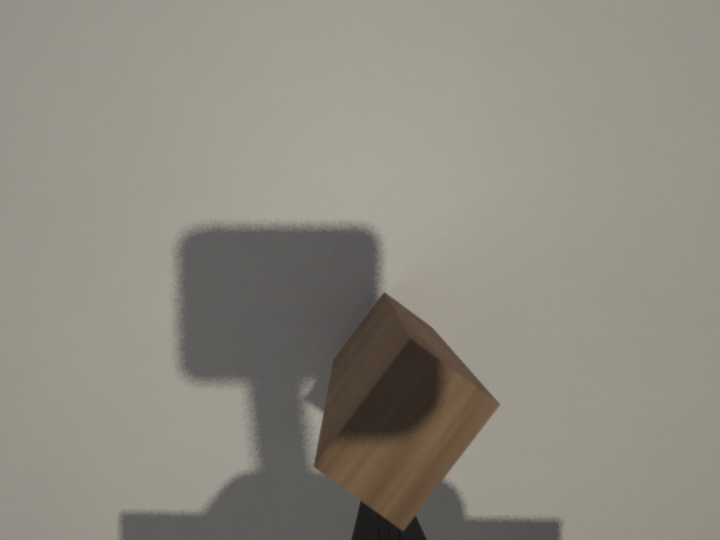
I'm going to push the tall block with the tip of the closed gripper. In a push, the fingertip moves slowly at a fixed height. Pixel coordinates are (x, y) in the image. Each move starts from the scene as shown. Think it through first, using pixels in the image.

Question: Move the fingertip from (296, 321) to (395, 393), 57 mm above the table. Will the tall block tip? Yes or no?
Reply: Center of mass: (391, 375)
The push is 57 mm up, and the edge of the base is 10 mm past the center of mass.
Tipping takes table friction over about 0.2, and most tables have more.
Answer: Yes

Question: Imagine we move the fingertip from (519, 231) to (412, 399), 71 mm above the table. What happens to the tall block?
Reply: Center of mass: (391, 375)
The push is 71 mm up, and the edge of the base is 15 mm past the center of mass.
Tipping takes table friction over about 0.2, and most tables have more.
Answer: It starts to tip over.
